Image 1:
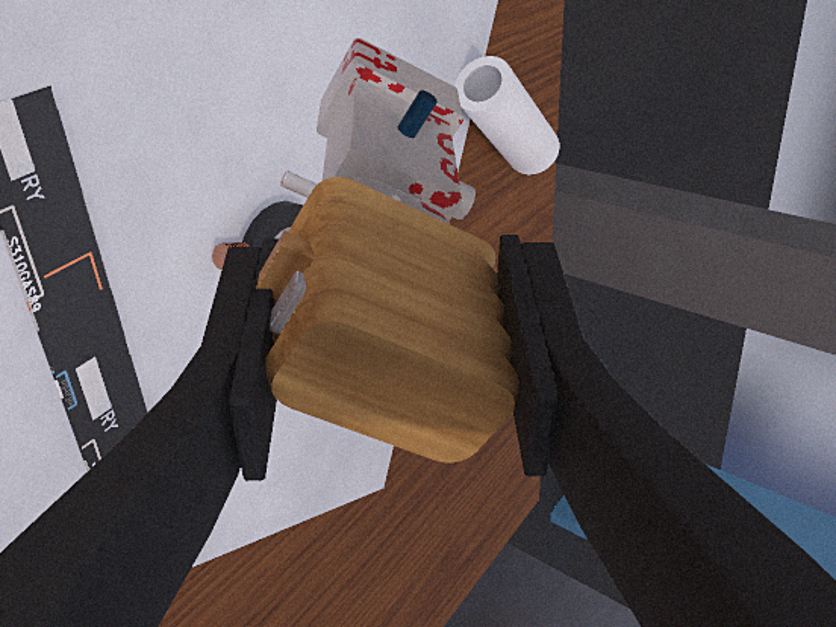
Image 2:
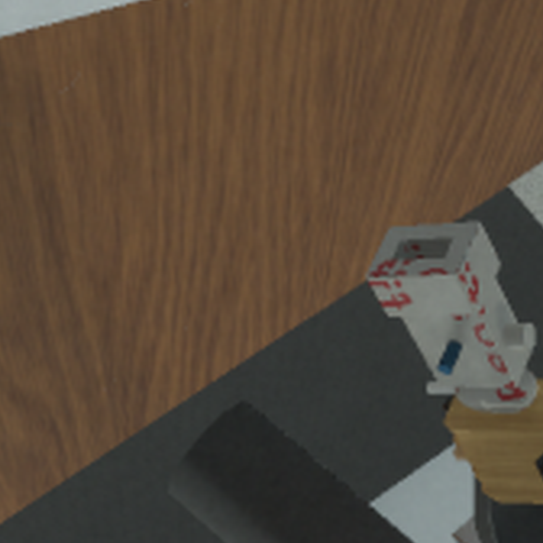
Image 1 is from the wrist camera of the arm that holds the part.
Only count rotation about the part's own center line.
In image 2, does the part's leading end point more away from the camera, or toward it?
toward

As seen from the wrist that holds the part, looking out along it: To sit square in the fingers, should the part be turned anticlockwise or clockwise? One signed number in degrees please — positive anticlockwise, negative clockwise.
30

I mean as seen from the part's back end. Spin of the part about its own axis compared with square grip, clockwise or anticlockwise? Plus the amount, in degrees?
clockwise, 30°

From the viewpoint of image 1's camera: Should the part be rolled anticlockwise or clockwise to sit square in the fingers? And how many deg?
anticlockwise, 30°
